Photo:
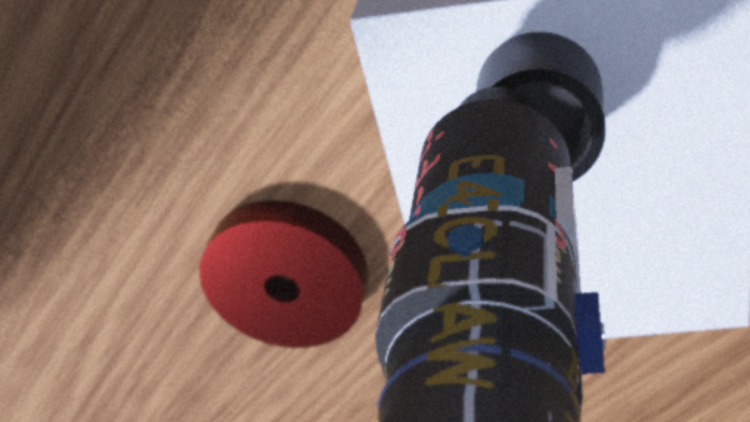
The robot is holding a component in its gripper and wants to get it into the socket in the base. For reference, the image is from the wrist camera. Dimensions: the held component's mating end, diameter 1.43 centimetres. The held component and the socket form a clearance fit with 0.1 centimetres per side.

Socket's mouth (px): (538, 133)
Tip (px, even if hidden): (497, 127)
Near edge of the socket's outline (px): (541, 84)
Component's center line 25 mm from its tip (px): (491, 219)
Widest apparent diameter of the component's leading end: 87 px
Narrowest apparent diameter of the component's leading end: 78 px
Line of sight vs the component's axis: 29°

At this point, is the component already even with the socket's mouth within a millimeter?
Yes
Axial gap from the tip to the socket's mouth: 0.6 mm
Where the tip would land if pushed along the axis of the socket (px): (497, 125)
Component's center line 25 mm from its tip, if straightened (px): (490, 218)

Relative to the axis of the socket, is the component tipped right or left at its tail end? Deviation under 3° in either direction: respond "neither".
neither

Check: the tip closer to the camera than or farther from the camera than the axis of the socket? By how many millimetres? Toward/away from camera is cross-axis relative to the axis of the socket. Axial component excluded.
0.9 mm closer
